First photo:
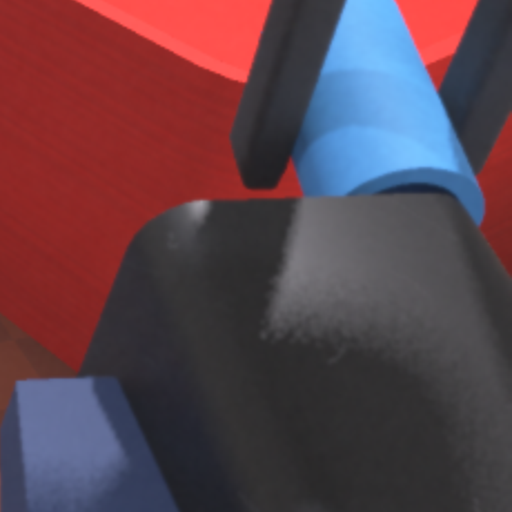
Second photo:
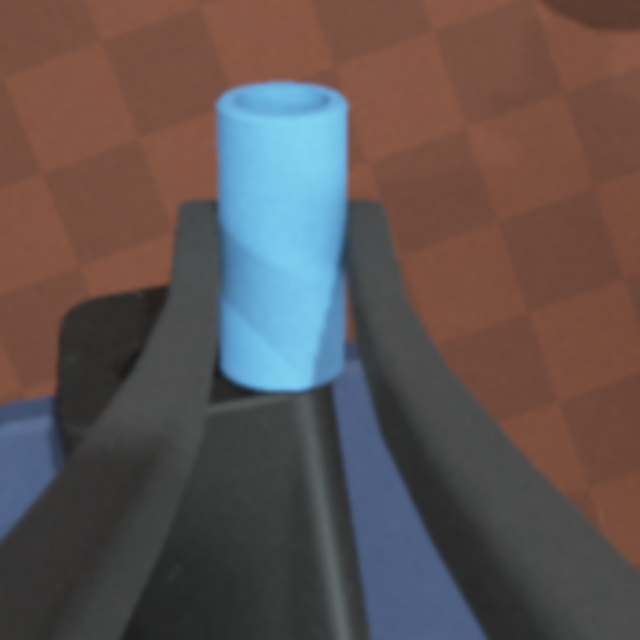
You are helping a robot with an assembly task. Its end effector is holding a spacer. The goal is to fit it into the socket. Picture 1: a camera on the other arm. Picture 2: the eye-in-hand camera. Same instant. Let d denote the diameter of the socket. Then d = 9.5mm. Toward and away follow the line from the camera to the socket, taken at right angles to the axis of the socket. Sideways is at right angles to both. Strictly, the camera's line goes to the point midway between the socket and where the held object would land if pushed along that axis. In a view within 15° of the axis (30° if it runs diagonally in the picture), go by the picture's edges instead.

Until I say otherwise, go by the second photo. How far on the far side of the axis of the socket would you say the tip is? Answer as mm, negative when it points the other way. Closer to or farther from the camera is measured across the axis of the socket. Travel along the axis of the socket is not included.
-6

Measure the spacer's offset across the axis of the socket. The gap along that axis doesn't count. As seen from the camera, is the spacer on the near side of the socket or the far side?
near

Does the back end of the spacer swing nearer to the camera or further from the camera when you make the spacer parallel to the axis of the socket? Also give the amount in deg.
0.6° nearer

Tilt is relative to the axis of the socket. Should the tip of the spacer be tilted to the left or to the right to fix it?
The tip should be tilted to the right.

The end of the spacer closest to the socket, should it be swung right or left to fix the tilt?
It should be swung right.

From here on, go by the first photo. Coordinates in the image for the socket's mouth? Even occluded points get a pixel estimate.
[252, 299]

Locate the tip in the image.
[400, 223]

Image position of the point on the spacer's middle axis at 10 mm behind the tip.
[360, 121]

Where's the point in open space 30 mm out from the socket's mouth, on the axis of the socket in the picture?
[122, 22]

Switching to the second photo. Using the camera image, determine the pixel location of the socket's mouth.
[180, 354]

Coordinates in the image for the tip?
[282, 361]

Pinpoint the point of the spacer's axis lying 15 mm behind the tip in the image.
[281, 168]

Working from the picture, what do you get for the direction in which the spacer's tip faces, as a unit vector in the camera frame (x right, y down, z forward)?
[0.01, 0.95, 0.31]

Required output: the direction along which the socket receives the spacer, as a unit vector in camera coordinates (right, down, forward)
[0.15, 0.93, 0.33]

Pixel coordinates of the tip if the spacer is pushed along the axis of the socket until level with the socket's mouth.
[283, 370]

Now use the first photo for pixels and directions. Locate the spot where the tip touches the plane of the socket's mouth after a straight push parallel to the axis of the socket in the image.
[405, 232]

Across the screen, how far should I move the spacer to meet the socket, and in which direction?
9 mm to the left
